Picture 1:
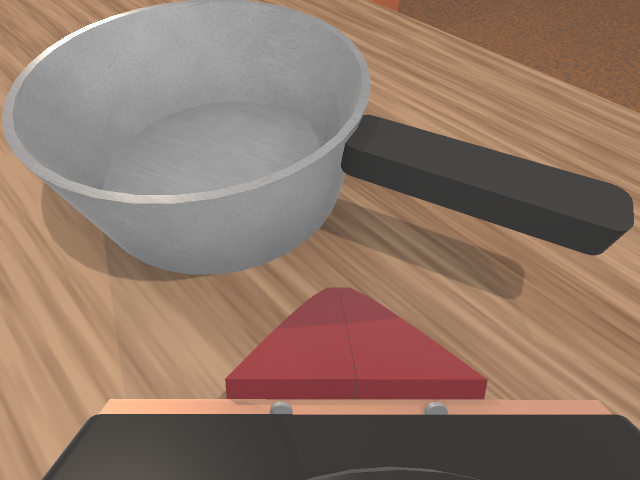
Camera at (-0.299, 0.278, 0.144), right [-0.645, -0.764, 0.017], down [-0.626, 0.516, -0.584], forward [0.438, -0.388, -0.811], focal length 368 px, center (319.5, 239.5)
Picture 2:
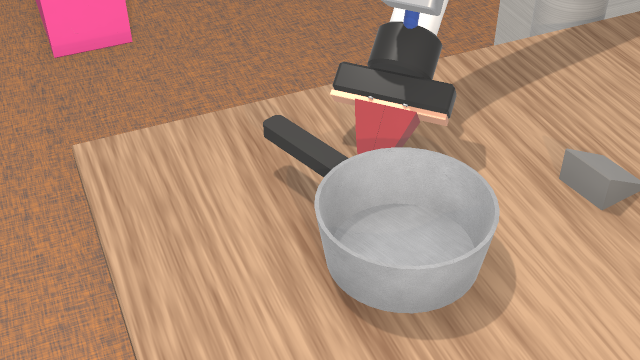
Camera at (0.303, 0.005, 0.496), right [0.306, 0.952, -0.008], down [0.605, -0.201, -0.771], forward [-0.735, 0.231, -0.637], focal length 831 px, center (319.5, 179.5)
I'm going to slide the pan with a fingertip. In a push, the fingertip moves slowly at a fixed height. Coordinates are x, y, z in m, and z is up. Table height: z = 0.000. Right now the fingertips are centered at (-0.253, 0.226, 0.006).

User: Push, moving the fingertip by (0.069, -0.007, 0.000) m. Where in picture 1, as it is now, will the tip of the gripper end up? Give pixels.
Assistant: (258, 196)

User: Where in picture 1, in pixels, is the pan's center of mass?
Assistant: (225, 146)

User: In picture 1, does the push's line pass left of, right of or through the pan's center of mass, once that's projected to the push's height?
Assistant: Through it

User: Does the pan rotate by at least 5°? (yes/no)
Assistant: no

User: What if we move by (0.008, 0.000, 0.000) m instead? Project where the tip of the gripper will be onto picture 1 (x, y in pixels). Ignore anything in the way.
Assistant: (324, 285)
